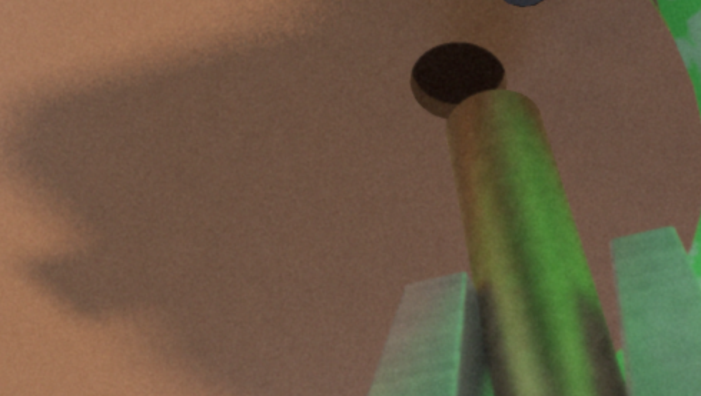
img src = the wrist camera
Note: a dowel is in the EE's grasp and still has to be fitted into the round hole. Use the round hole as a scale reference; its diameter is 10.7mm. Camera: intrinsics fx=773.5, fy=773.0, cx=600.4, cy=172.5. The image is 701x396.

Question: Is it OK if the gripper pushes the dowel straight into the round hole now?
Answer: Not yet. Tilt the dowel's rear end 6° left and 4° closer to the camera, pivoting on its tip. Shift the dowel 3 mm left and 1 mm farther from the camera. Then push it straight in.
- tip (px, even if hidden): [493, 124]
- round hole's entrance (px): [459, 82]
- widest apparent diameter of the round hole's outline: 97 px
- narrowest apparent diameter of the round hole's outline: 78 px
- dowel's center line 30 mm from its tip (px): [556, 378]
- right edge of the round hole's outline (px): [507, 81]
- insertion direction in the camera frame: [-0.15, -0.66, 0.73]
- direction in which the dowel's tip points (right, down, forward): [-0.26, -0.71, 0.66]
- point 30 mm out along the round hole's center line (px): [465, 288]
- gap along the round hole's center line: 9 mm
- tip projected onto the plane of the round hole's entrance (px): [489, 75]
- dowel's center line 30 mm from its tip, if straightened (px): [513, 368]
